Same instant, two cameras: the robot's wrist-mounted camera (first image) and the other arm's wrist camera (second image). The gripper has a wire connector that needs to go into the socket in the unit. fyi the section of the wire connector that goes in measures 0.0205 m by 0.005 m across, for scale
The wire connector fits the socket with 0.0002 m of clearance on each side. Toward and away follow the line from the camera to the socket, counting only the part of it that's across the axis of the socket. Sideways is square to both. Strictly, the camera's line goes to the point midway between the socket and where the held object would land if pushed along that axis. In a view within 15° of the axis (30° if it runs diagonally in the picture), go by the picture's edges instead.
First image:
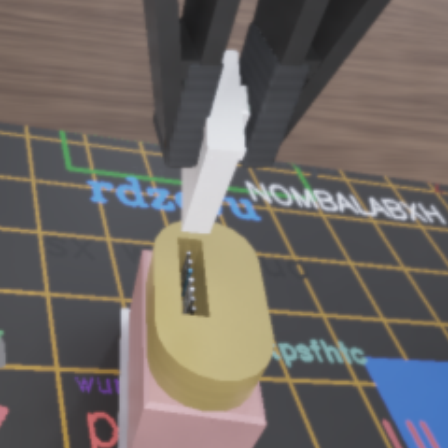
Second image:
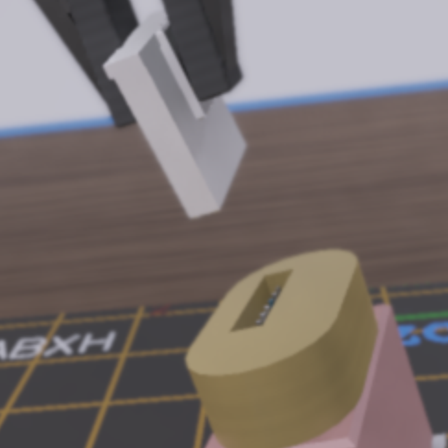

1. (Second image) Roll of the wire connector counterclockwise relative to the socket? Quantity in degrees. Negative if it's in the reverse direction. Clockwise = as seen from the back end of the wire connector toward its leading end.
-1
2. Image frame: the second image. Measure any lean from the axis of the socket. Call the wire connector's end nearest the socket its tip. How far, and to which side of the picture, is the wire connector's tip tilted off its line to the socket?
7° to the right
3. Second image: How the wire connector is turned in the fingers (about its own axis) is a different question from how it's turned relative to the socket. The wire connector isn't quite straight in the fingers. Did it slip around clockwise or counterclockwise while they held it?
It slipped around clockwise, 9 degrees.
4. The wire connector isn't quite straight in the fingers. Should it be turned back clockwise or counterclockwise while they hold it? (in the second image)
It should be turned back counterclockwise, 9 degrees.
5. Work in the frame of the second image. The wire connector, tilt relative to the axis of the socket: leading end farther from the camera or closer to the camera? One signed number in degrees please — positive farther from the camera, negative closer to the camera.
11
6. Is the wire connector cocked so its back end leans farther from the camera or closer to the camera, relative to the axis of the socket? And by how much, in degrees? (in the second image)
Closer, 11°
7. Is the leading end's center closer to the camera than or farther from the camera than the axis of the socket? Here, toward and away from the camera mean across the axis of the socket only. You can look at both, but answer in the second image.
Farther
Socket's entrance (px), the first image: (192, 274)
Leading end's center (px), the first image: (194, 188)
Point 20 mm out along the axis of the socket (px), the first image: (213, 207)
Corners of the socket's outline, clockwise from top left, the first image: (177, 237), (201, 239), (210, 317), (182, 314)
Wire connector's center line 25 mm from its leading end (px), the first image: (221, 102)
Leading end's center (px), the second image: (220, 181)
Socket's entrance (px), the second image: (263, 298)
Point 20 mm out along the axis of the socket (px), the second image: (220, 179)
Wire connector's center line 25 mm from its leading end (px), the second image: (148, 40)
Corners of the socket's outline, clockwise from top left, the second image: (264, 275), (294, 268), (262, 325), (228, 332)
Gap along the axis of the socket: 18.4 mm
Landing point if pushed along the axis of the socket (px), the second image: (257, 284)
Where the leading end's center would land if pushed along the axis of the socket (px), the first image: (177, 250)
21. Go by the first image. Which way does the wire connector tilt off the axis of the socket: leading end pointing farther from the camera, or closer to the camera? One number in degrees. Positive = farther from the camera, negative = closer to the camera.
13
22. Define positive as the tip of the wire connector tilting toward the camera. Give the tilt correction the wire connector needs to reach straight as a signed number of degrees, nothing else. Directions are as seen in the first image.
13
